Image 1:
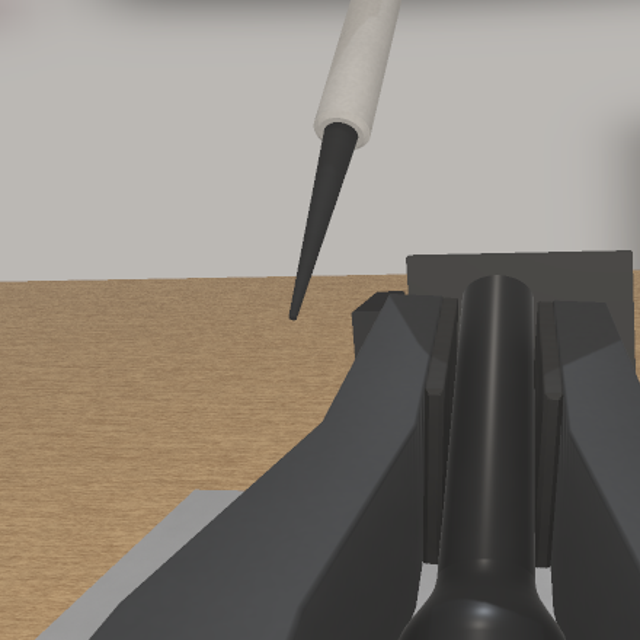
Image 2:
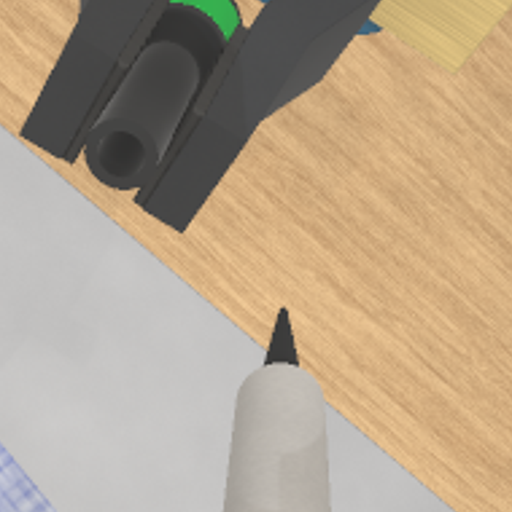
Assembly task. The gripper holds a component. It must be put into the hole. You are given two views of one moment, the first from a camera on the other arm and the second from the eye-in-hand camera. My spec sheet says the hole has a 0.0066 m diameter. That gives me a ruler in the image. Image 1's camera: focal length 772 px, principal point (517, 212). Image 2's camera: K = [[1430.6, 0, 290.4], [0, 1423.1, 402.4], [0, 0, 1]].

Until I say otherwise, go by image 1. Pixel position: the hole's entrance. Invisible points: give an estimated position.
(498, 300)

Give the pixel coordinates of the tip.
(292, 318)

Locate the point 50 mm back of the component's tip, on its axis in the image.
(352, 92)

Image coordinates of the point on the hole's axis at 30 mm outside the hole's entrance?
(503, 172)

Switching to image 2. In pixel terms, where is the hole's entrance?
(121, 154)

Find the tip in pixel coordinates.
(283, 311)

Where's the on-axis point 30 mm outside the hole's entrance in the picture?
(74, 238)

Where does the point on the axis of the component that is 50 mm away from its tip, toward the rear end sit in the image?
(279, 436)

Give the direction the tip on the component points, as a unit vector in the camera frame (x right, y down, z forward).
[0.00, -0.33, 0.94]

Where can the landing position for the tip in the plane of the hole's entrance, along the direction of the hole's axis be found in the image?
(283, 307)

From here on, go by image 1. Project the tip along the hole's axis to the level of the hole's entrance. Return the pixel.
(290, 324)

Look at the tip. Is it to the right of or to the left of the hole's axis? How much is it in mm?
Left, 28.8 mm

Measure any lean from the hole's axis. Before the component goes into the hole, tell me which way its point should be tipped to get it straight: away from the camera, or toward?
Toward

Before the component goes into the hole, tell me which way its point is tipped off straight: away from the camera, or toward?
Away

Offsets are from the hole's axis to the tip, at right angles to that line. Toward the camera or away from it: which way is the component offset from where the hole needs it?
Away

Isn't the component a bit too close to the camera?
No
